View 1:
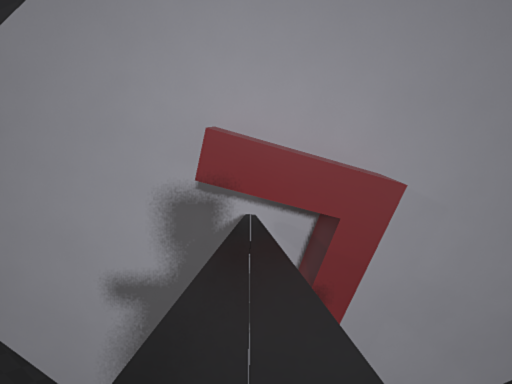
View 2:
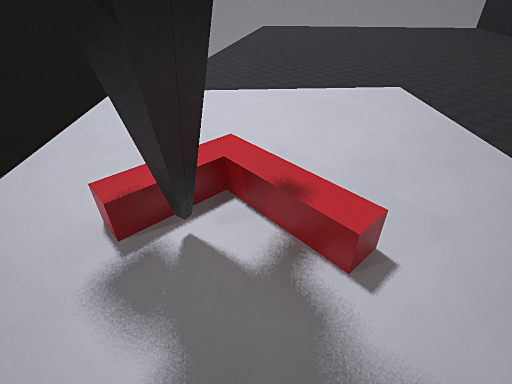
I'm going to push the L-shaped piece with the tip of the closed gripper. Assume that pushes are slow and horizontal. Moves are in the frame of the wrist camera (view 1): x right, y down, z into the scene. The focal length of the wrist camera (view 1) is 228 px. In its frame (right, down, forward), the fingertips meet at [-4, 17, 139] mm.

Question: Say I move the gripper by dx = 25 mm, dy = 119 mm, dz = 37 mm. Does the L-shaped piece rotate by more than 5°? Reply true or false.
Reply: false
